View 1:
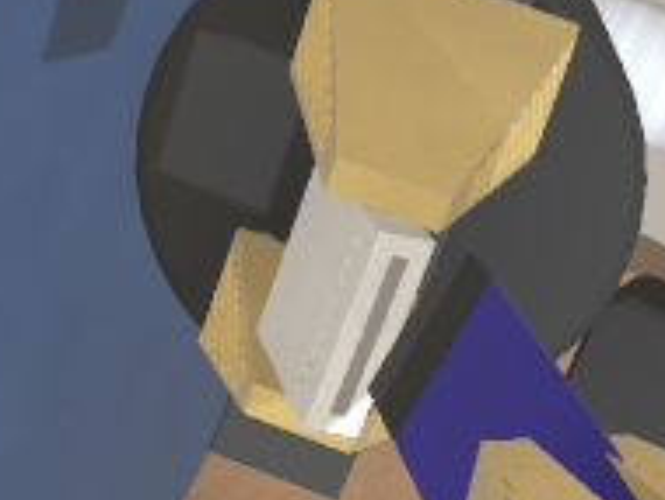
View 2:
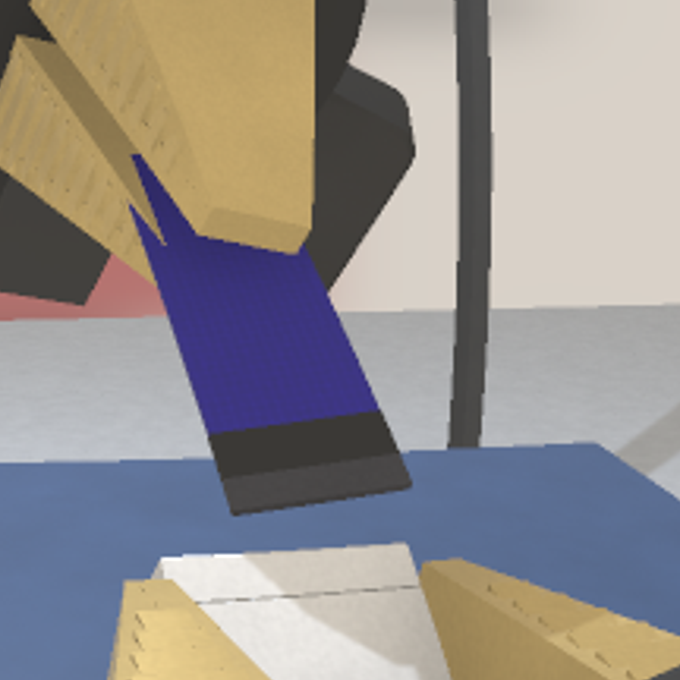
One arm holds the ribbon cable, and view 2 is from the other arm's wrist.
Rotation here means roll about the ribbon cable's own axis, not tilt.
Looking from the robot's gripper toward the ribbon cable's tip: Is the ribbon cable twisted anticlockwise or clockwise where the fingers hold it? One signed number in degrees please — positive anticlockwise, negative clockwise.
-21
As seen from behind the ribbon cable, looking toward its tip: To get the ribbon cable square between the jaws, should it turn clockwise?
no
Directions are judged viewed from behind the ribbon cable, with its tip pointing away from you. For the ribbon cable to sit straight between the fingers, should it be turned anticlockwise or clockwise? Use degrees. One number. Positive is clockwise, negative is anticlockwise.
-21
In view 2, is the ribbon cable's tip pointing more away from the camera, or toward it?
toward
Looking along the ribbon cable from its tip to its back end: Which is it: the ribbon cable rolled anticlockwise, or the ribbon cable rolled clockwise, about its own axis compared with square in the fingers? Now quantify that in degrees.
21° anticlockwise
